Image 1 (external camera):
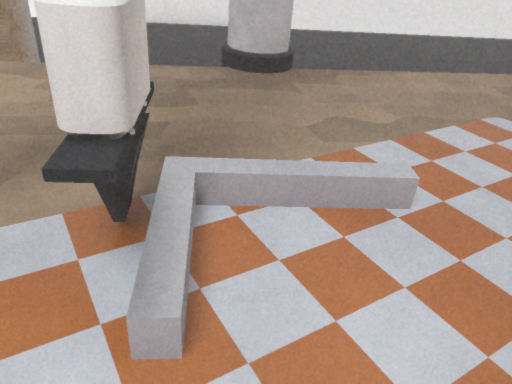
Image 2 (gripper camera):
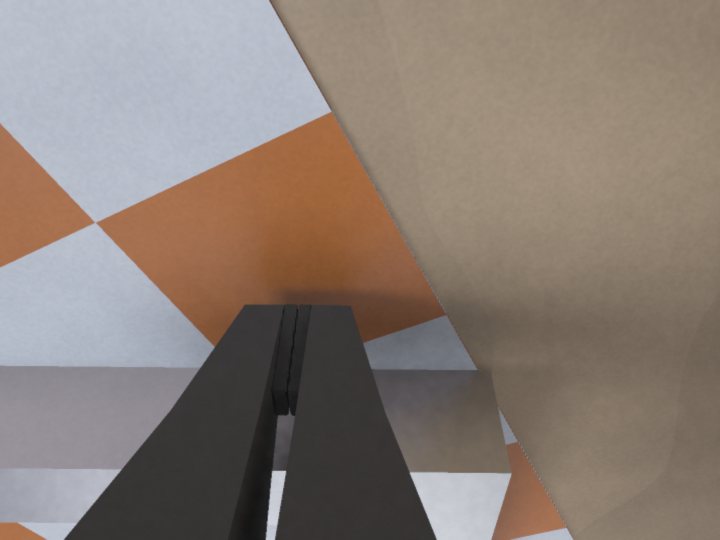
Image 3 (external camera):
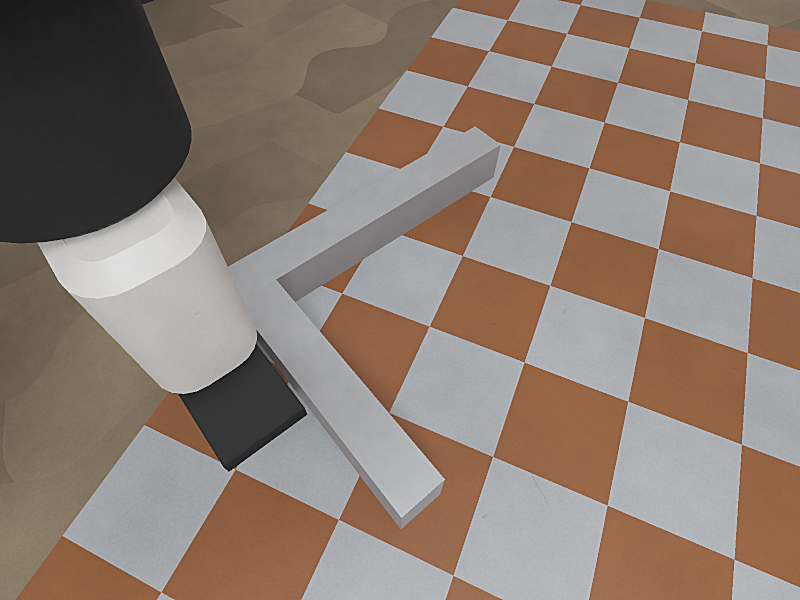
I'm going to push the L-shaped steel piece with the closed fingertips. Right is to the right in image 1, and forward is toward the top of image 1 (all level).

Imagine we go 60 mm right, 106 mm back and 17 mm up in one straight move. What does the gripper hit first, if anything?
The L-shaped steel piece
